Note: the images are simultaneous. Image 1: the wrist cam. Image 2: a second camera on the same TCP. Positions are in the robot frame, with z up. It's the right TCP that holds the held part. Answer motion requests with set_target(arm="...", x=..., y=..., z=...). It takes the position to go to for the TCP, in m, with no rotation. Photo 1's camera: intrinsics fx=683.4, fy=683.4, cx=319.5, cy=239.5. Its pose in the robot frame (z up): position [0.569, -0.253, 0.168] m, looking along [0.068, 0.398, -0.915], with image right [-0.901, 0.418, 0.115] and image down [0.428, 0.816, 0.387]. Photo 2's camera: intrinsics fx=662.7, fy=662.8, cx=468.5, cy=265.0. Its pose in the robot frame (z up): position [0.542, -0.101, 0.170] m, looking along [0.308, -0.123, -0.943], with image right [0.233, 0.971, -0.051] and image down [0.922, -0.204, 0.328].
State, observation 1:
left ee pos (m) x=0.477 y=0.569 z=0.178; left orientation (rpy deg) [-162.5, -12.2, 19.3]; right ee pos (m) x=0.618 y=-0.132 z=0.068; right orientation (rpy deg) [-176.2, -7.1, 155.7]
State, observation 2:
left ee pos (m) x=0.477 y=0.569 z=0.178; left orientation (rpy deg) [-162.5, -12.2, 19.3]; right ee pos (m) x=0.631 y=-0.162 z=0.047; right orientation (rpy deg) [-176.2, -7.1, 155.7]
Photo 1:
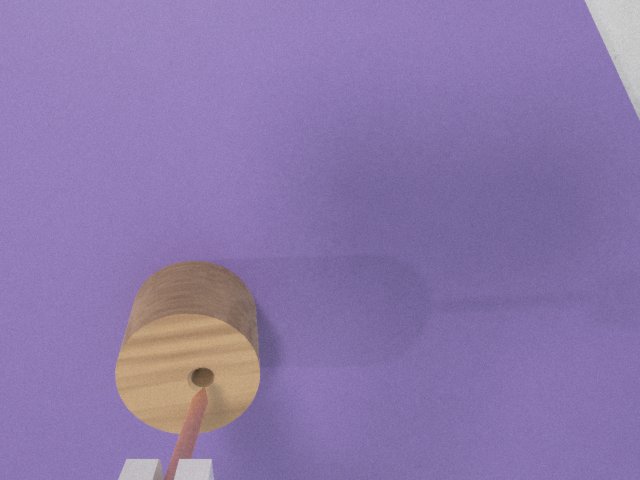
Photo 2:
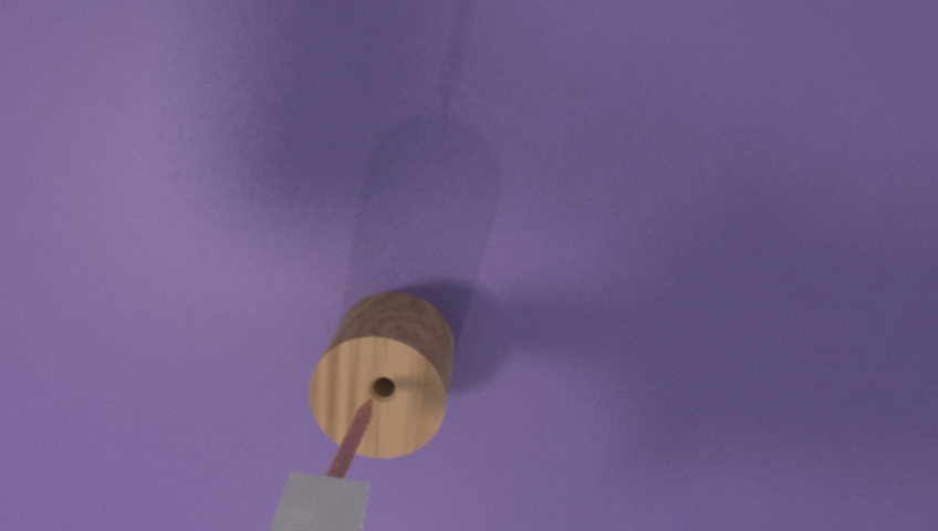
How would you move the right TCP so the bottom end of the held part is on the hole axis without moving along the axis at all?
set_target(arm="right", x=0.633, y=-0.160, z=0.047)
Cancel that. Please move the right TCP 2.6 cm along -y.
set_target(arm="right", x=0.631, y=-0.188, z=0.047)
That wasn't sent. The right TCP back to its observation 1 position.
set_target(arm="right", x=0.618, y=-0.132, z=0.068)
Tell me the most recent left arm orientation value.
[-162.5, -12.2, 19.3]
